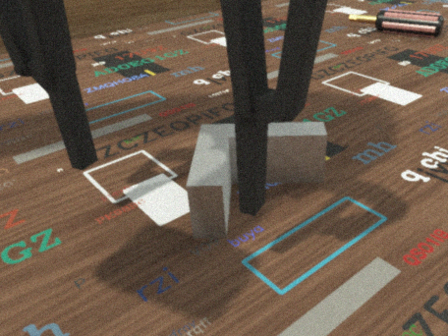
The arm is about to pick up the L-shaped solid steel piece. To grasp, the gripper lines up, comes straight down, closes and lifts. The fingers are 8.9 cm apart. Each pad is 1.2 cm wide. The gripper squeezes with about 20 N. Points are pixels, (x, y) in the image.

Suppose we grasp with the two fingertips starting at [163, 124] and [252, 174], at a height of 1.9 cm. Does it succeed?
Yes
